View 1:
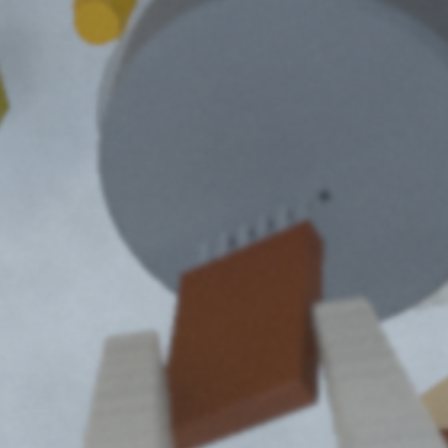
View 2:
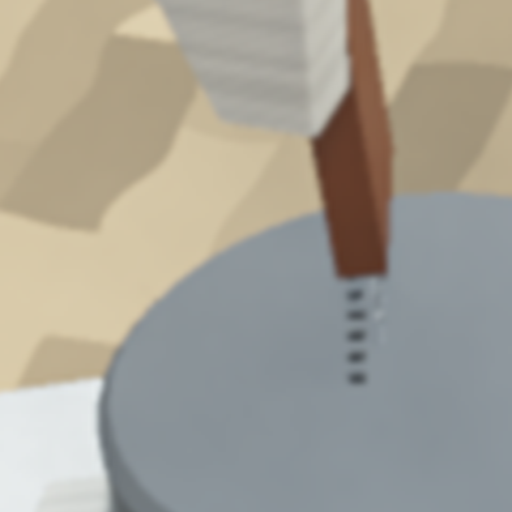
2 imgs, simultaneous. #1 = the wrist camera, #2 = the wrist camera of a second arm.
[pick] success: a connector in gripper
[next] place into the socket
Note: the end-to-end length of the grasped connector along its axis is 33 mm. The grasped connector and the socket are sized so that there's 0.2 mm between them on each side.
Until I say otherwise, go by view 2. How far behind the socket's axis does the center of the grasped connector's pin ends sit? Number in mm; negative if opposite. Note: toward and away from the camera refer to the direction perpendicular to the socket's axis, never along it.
1
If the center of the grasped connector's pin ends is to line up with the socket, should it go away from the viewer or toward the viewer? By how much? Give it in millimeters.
1 mm toward
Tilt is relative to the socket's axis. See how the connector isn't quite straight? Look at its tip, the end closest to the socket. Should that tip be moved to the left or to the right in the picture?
Left
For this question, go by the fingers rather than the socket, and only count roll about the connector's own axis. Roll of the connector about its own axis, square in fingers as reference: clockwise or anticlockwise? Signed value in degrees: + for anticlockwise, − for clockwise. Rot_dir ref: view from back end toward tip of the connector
23
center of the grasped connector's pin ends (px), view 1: (255, 221)
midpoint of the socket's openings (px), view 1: (276, 220)
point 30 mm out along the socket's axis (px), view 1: (256, 386)
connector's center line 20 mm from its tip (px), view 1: (243, 333)
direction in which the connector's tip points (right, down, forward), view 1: [0.11, -0.59, 0.80]
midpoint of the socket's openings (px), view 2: (355, 324)
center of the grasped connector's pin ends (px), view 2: (380, 289)
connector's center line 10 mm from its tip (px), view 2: (360, 174)
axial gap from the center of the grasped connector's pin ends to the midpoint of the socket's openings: 2 mm
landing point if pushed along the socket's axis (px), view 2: (383, 309)
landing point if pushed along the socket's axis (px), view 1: (256, 212)
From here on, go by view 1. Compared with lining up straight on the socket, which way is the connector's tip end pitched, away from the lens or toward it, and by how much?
Toward the lens, 2°
